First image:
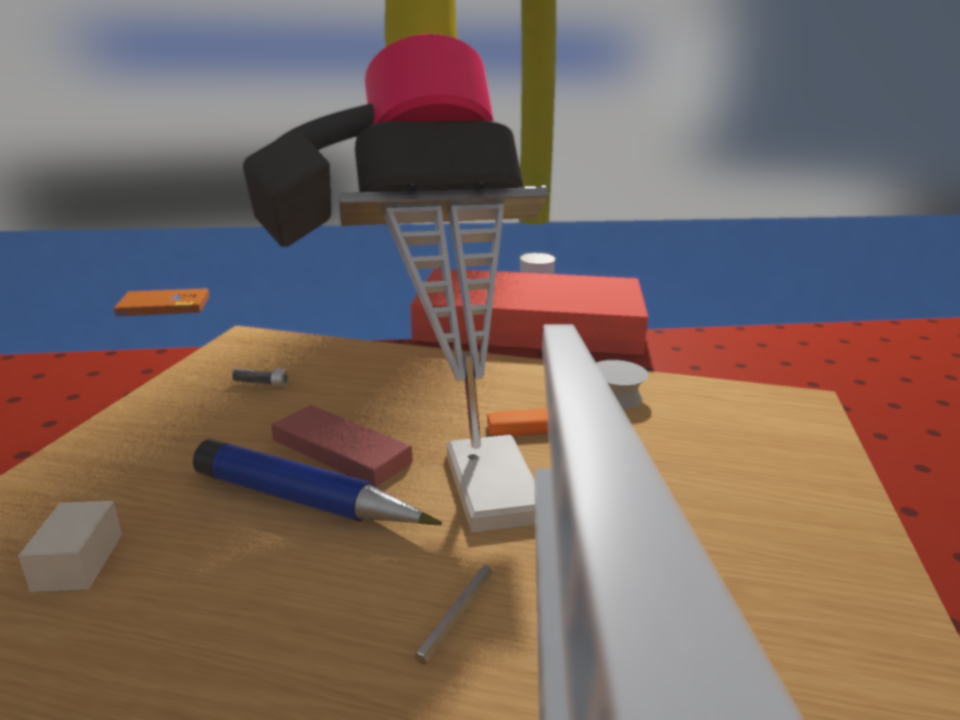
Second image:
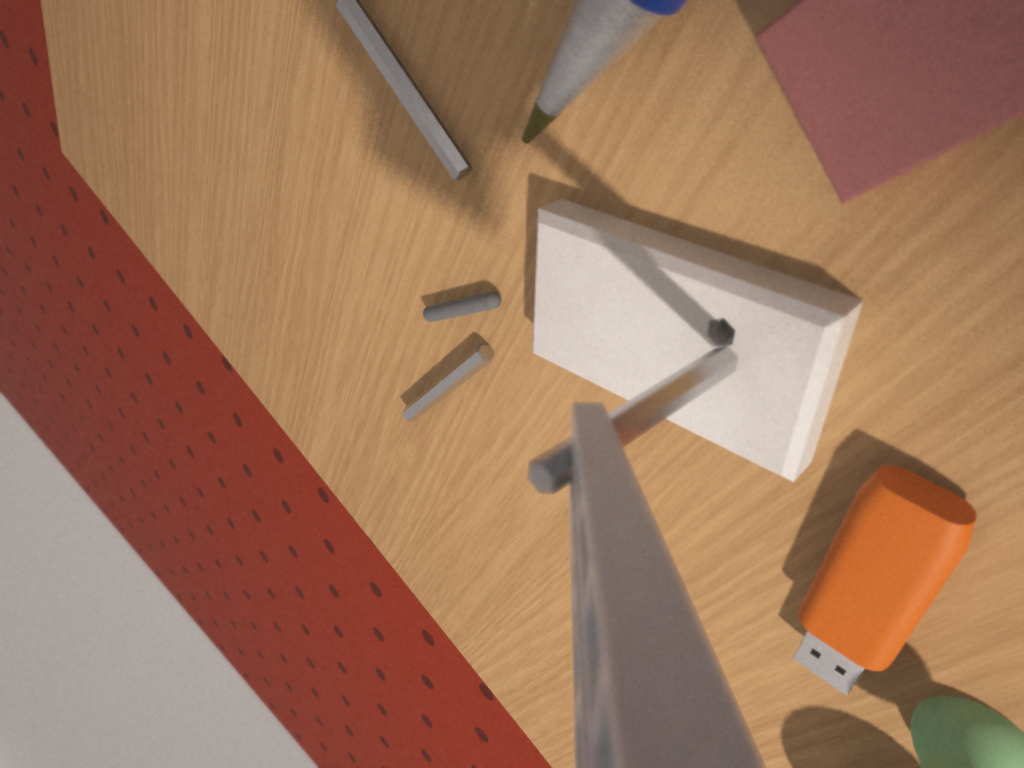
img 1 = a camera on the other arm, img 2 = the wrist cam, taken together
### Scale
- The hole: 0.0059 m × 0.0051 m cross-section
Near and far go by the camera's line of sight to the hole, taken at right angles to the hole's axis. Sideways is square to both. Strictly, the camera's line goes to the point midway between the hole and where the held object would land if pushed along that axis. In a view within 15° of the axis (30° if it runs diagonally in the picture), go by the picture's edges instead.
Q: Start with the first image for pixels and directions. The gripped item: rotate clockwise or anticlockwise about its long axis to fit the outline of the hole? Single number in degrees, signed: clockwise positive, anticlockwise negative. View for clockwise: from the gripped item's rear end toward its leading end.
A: 1
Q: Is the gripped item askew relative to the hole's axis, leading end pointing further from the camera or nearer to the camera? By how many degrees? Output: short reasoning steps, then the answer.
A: If it were straight, the gripped item would be seen about 59° from end-on
It's seen about 57° from end-on
Its rear end leans 59 - 57 = 2° nearer to the camera, so its leading end points further from the camera
=> Further, 2°
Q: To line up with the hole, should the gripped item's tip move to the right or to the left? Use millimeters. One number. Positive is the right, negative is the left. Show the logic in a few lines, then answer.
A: Leading end at (476, 446), hole at (472, 456)
Gap along the axis ≈ 3.4 mm
Pushed straight in, it lands at (476, 452)
Its miss has a component of 3.4 px to the right
Scale that way ≈ 2.03 px/mm
Offset = 3.4 / 2.03 = 1.7 mm
=> -1.7
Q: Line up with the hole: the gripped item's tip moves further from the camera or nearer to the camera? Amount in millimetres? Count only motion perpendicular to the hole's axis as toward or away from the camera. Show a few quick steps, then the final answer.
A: The first image: leading end at (476, 446), hole at (472, 456)
The second image: leading end at (726, 359), hole at (720, 332)
Let g be the gap along the axis, d the offset away from the first image's camera, and s the offset to the right in the first image
s ≈ 1.7 mm
In the first image it looks 4.9 mm out along the axis: 0.85 g + 0.53 d = 4.9
In the second image it looks 4.2 mm across the axis (down is positive): 0.92 d + 0.4 s = 4.2
Solving: g = 3.4 mm, d = 3.8 mm
=> Nearer, 3.8 mm
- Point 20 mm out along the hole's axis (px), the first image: (473, 421)
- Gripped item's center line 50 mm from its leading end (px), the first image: (467, 355)
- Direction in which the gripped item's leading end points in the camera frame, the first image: [0.08, 0.90, 0.43]
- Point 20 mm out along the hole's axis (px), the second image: (658, 378)
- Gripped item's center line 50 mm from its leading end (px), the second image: (540, 478)
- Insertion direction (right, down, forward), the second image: [0.68, -0.41, 0.61]
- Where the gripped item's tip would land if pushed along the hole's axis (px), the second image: (735, 351)
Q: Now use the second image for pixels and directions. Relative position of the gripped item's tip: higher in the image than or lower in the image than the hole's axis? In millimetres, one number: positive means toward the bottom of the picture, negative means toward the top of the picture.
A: 4.2
